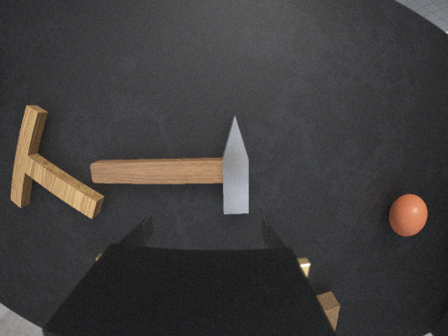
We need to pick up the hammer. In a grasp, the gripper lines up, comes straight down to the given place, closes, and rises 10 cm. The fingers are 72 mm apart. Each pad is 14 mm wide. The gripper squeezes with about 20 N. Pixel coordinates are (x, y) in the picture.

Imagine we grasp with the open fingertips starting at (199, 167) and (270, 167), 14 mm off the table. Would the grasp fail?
Yes.
